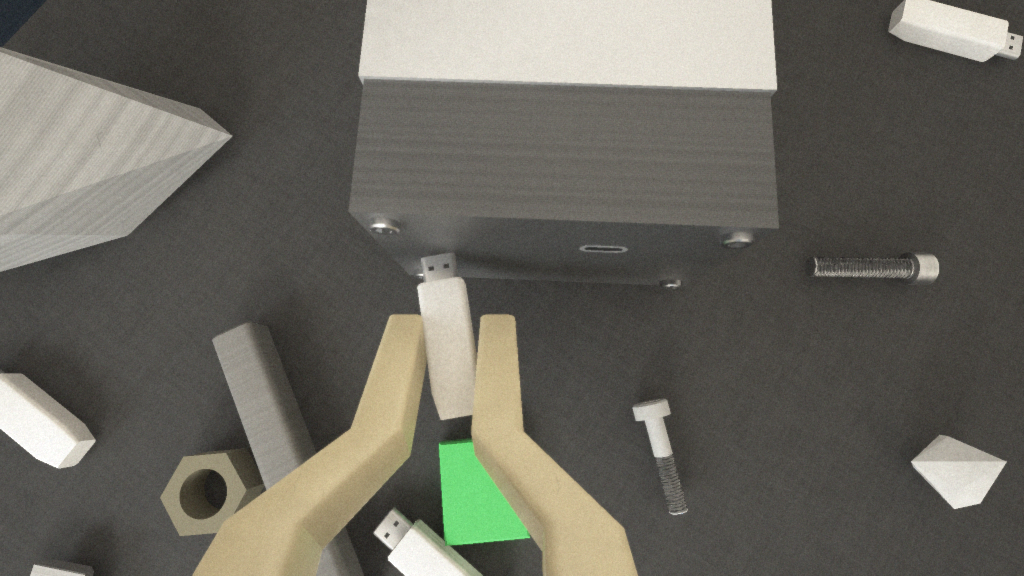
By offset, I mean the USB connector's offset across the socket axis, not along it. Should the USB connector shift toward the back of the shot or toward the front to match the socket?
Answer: Toward the front

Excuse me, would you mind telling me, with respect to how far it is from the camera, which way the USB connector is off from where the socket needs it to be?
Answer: Too far from the camera

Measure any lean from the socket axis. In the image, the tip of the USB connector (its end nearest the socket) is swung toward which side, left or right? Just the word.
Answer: left

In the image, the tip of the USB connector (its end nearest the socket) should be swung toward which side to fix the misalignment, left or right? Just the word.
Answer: right

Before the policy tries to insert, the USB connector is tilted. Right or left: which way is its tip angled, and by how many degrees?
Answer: Left, 12 degrees

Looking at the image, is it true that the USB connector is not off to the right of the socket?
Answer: Yes

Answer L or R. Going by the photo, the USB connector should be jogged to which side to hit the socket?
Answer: R
